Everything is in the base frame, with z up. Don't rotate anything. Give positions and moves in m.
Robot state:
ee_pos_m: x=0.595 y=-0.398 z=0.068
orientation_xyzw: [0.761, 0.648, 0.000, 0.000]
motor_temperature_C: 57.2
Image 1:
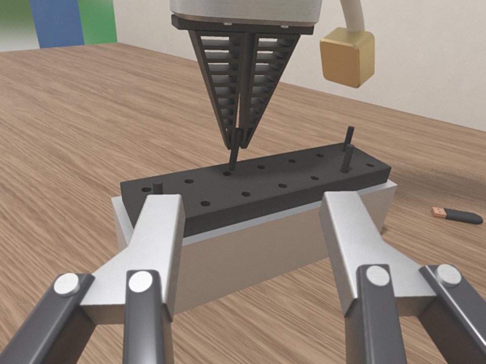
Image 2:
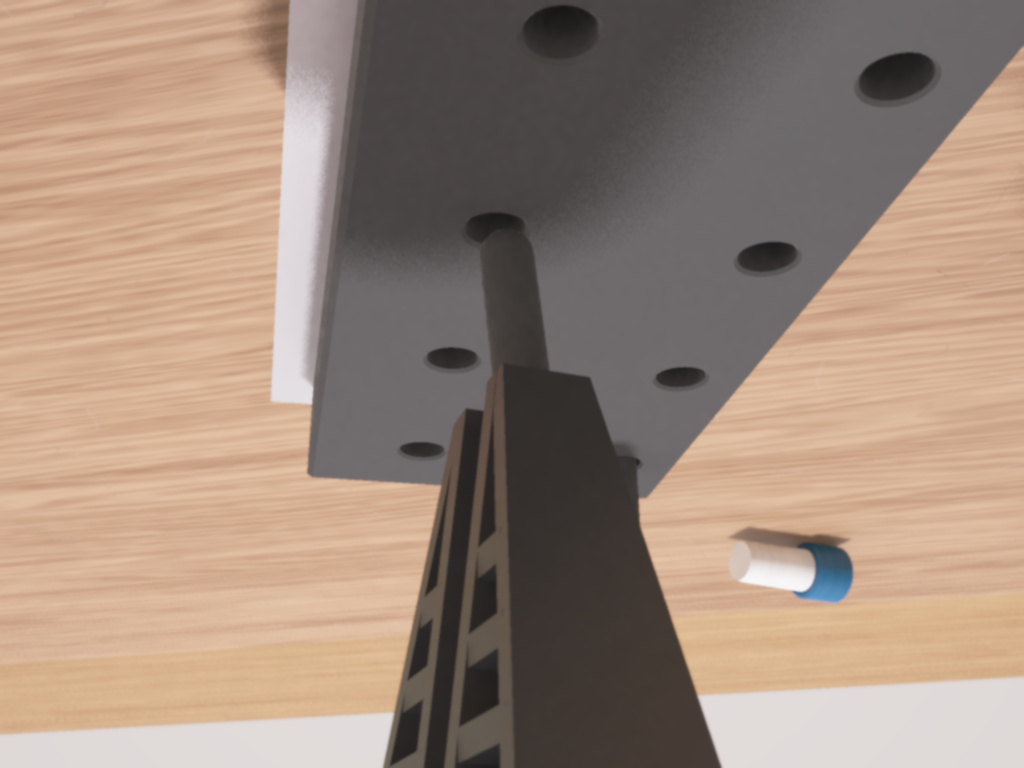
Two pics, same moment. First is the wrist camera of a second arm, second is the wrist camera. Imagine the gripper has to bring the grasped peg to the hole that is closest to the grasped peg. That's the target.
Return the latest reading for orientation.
[0.761, 0.648, 0.000, 0.000]
